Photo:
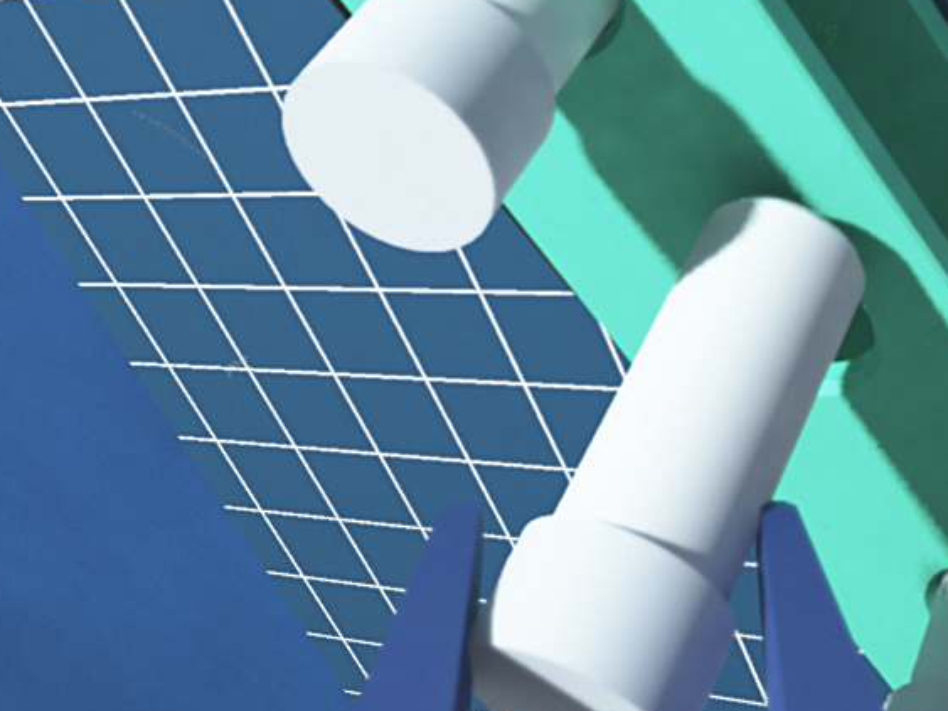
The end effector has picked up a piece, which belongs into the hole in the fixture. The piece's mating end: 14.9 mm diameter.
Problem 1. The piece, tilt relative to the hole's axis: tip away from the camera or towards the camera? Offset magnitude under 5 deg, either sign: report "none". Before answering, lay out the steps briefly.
Tip at [787, 250]
30 mm back along its center line: [651, 534]
If it were straight, that would be at [660, 505]
The difference has a component of 33.9 px away from the camera
At about 7.41 px/mm, that's 33.9 / 7.41 = 4.6 mm
Its tail end leans asin(4.6 / 30) = 9° that way, so its tip points towards the camera
=> towards
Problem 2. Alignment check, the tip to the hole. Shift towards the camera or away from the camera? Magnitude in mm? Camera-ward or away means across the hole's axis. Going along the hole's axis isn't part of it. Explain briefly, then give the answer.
Tip at [787, 250], hole at [792, 329]
Gap along the axis ≈ 3.1 mm
Pushed straight in, it lands at [798, 228]
Its miss has a component of 93.7 px towards the camera
Scale that way ≈ 7.51 px/mm
Offset = 93.7 / 7.51 = 12.5 mm
=> away, 12.5 mm
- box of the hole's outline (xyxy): [715, 267, 871, 387]
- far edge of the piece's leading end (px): [769, 289]
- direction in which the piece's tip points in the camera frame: [0.41, -0.72, 0.56]
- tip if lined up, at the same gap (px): [781, 351]
